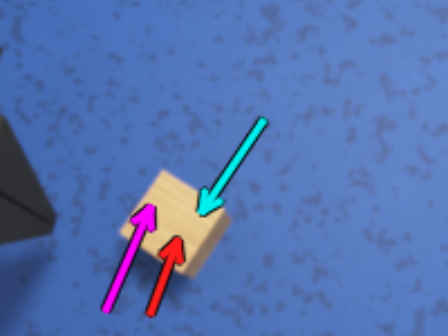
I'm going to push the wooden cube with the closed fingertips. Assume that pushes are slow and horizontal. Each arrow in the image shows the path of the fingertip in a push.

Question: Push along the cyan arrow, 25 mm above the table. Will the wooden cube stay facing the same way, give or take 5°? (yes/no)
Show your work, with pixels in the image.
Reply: The push goes from [263, 121] to [202, 211].
In the image, it goes mostly down.
The center of mass is at [178, 226].
The push's line passes right of the center of mass.
Pushing down, right of the center of mass, turns it clockwise.
Answer: no
